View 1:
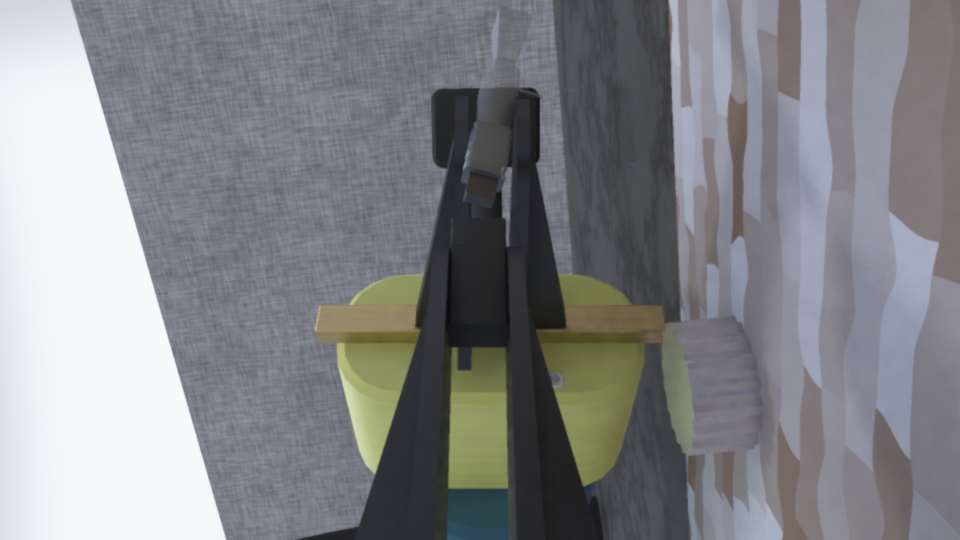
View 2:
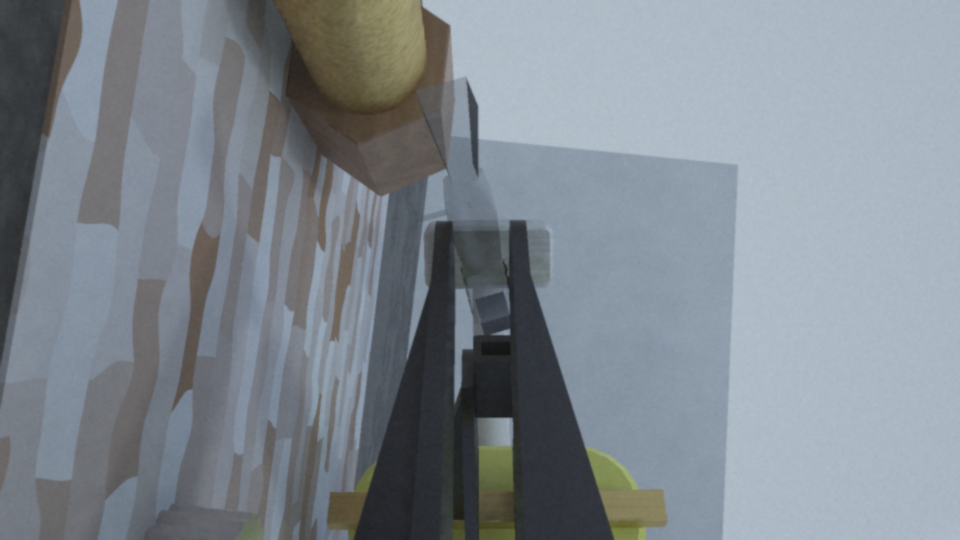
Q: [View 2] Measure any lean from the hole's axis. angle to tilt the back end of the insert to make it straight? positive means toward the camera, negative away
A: +3°
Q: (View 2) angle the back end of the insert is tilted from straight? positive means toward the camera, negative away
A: -3°
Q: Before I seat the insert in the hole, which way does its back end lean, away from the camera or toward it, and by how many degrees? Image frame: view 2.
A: Away from the camera, by 3 degrees.
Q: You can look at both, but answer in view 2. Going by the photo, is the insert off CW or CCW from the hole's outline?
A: It's off 14° CCW.
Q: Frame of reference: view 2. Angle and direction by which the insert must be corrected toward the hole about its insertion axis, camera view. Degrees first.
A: 14° clockwise
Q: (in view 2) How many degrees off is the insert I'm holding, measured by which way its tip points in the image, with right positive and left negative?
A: 8°
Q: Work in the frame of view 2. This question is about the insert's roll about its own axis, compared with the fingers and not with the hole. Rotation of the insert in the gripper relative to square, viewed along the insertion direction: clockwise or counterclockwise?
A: Counterclockwise
